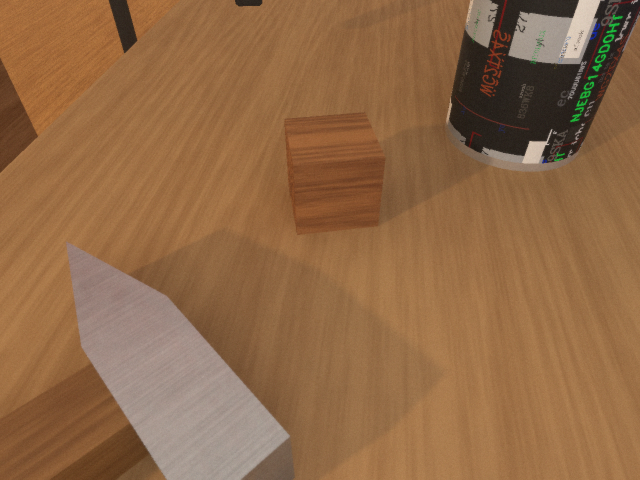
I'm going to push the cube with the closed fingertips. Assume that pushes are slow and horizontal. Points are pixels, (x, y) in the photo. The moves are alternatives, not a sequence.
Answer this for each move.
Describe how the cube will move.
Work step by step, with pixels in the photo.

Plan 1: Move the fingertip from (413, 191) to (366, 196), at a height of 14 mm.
Center of mass: (331, 172)
Looking along the push, its line passes 13 mm left of the center of mass.
Pushing on the left turns it clockwise.
Answer: It slides, and turns clockwise by about 15° (seen from above).

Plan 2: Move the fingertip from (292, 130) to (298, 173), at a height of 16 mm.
Center of mass: (331, 172)
Looking along the push, its line passes 15 mm right of the center of mass.
Pushing on the right turns it counterclockwise.
Answer: It slides, and turns counterclockwise by about 20° (seen from above).

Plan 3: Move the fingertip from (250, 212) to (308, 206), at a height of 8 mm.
Center of mass: (331, 172)
Looking along the push, its line passes 9 mm right of the center of mass.
Pushing on the right turns it counterclockwise.
Answer: It slides, and turns counterclockwise by about 5° (seen from above).
